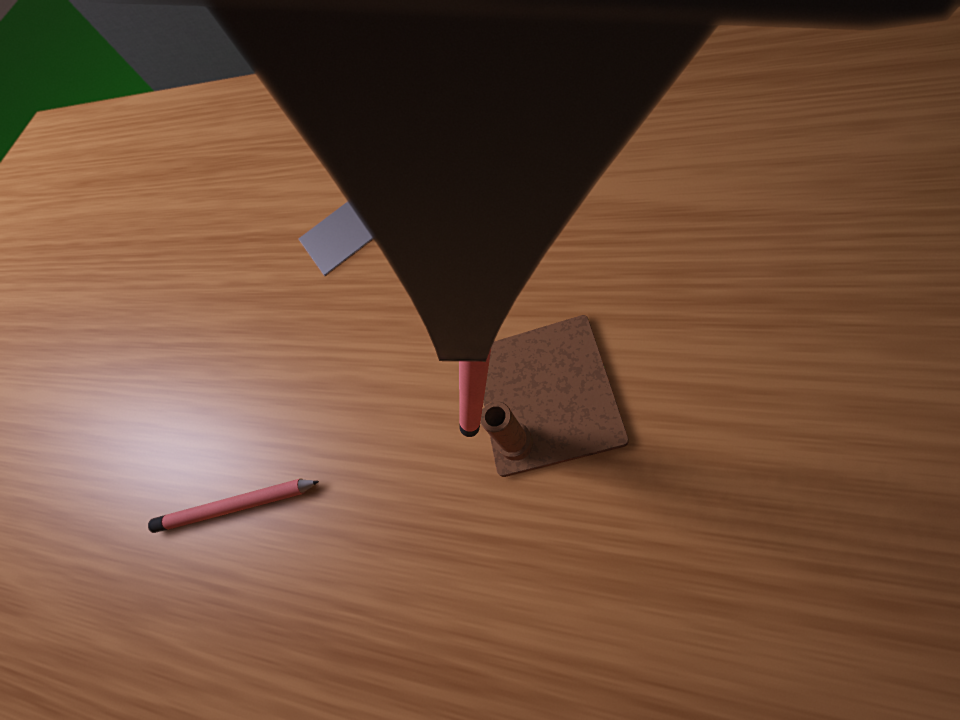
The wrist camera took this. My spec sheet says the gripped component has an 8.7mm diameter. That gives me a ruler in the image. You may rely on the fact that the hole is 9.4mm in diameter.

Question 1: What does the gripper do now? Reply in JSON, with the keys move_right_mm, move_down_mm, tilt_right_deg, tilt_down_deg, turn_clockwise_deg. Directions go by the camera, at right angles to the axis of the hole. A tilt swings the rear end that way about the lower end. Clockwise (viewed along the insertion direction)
{"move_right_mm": 10.2, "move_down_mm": -5.9, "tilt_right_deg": -18, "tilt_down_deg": -4, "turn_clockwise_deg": 0}
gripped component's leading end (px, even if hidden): (469, 427)
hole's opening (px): (495, 416)
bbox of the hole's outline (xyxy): [484, 406, 505, 426]
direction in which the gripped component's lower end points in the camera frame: [-0.04, 0.37, 0.93]
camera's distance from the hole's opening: 22.2 cm
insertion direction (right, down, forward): [0.27, 0.42, 0.86]
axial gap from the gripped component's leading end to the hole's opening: 5 mm
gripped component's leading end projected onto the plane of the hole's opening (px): (472, 431)
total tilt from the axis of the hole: 18 degrees
